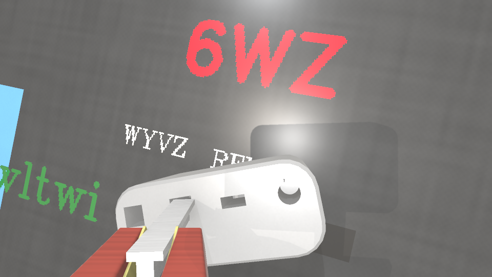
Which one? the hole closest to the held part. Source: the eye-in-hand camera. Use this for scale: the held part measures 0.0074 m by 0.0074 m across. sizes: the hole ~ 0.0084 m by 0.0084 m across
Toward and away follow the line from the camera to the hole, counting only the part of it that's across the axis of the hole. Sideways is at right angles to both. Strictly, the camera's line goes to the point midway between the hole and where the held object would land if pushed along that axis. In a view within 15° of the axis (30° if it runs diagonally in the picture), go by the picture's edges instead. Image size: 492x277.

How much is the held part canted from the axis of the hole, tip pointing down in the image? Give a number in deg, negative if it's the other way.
-10
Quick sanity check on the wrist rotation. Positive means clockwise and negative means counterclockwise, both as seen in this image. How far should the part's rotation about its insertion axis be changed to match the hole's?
-10°
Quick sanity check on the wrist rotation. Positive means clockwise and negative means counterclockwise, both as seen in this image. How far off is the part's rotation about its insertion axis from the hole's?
10°
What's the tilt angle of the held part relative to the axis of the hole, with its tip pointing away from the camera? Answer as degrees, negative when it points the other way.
9
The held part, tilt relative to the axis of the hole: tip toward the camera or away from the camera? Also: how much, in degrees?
9 degrees away
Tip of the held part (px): (184, 209)
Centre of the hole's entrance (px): (181, 209)
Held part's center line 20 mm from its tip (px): (168, 234)
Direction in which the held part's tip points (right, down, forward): [-0.04, -0.04, 1.00]
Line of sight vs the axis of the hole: 30 degrees
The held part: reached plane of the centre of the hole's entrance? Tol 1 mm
Yes
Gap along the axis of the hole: 1 mm
